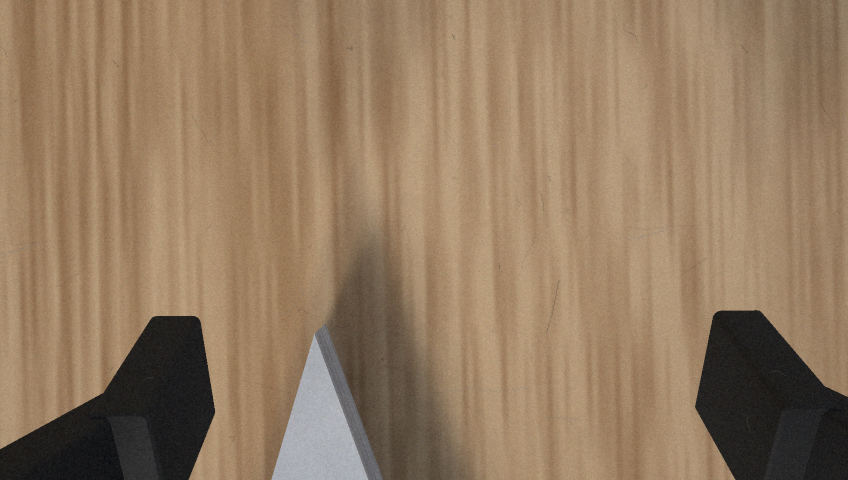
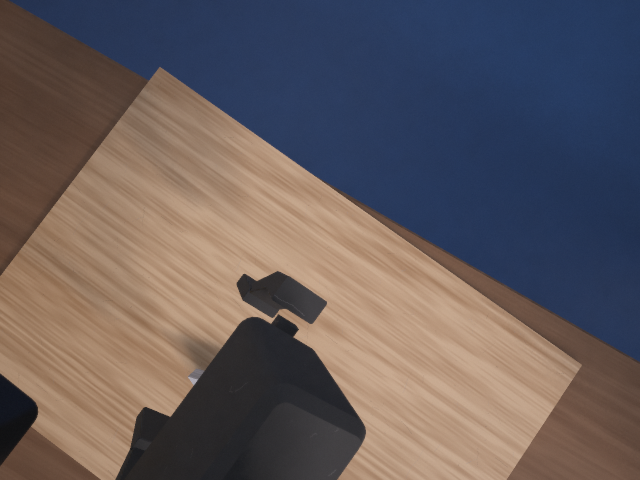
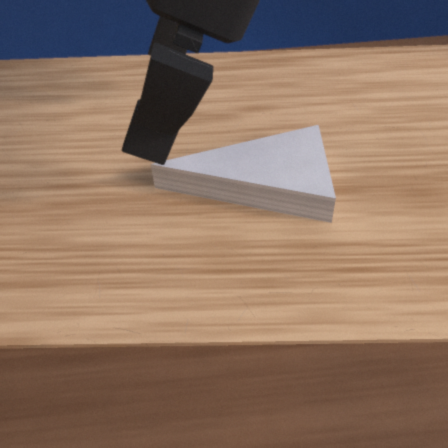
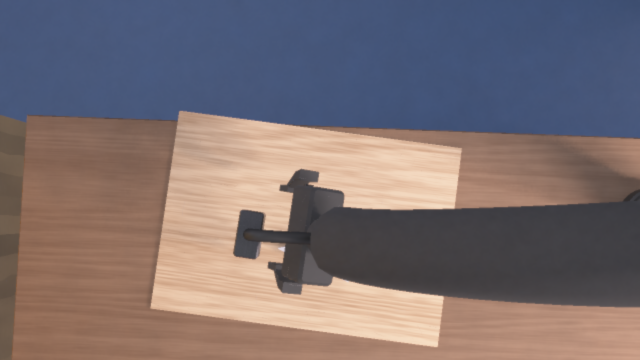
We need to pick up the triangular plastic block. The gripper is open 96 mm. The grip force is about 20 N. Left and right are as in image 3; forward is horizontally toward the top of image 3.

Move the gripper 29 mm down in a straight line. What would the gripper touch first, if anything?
Nothing
